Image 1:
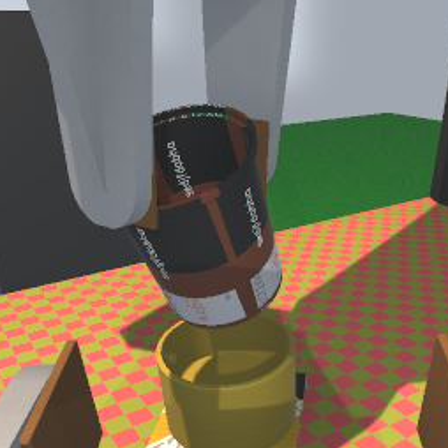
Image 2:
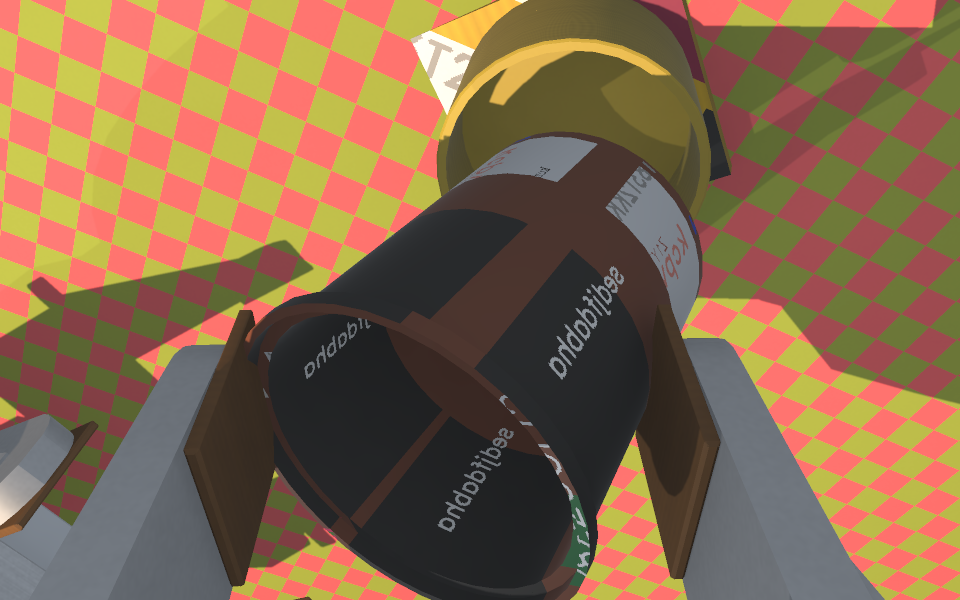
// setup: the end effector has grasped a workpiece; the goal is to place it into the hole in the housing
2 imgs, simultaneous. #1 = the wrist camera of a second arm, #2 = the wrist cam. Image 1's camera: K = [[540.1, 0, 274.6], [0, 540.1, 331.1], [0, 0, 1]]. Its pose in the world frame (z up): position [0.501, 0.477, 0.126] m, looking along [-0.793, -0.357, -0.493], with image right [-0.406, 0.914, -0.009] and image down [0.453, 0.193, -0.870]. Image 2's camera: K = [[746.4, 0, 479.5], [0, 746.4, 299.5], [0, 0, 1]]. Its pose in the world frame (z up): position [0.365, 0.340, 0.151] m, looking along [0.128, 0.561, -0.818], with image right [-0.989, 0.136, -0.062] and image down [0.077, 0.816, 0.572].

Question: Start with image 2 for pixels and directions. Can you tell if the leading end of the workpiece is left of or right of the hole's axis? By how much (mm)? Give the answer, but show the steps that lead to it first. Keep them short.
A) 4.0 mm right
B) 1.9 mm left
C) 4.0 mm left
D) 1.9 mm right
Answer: Leading end at (577, 249), hole at (570, 176)
Gap along the axis ≈ 22.9 mm
Pushed straight in, it lands at (581, 178)
Its miss has a component of 11.3 px right
Scale that way ≈ 5.81 px/mm
Offset = 11.3 / 5.81 = 1.9 mm
=> D
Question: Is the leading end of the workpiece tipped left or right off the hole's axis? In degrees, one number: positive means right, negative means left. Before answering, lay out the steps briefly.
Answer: Leading end at (577, 249)
30 mm back along its center line: (481, 370)
If it were straight, that would be at (571, 387)
The difference has a component of 91.4 px left
At about 8.41 px/mm, that's 91.4 / 8.41 = 10.9 mm
Its rear end leans asin(10.9 / 30) = 21° that way, so its leading end points right
=> 21
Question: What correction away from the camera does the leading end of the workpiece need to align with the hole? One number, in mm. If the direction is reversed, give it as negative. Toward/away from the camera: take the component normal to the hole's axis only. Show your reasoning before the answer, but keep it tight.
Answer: Image 2: leading end at (577, 249), hole at (570, 176)
Image 1: leading end at (225, 282), hole at (226, 344)
Let g be the gap along the axis, d the offset away from image 2's camera, and s the offset to the right in image 2
s ≈ 2.0 mm
In image 2 it looks 10.6 mm out along the axis: 0.46 g + 0.89 d - 0.01 s = 10.6
In image 1 it looks 19.6 mm out along the axis: 0.82 g - 0.35 d + 0.45 s = 19.6
Solving: g = 22.9 mm, d = 0.1 mm
=> -0.1
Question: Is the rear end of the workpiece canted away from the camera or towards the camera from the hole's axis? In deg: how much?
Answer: 0°
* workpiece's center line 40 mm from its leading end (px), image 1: (183, 179)
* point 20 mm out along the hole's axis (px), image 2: (565, 237)
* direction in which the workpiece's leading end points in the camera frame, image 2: [0.48, -0.54, 0.69]
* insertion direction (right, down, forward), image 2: [0.13, -0.59, 0.79]
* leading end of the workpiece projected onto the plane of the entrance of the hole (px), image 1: (229, 341)
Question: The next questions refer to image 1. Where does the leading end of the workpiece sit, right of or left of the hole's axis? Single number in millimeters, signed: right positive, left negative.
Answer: 1.4
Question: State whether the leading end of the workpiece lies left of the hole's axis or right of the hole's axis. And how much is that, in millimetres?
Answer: right, 1.4 mm
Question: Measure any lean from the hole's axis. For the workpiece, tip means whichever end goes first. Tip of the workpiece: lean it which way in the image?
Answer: Left
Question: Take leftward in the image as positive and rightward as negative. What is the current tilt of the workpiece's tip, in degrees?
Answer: -13°
